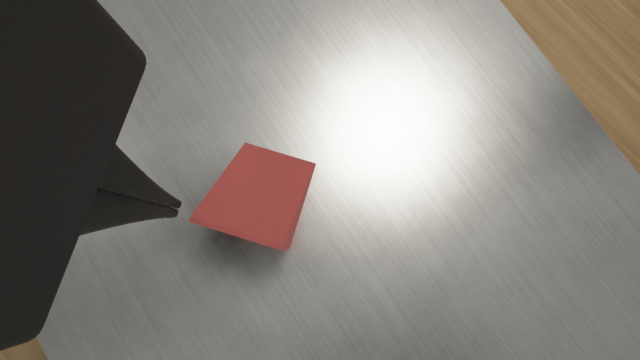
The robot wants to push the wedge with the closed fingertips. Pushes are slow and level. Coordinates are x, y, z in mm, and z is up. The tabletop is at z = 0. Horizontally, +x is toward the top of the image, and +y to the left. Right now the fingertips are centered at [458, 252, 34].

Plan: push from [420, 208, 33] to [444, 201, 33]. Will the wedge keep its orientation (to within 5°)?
No
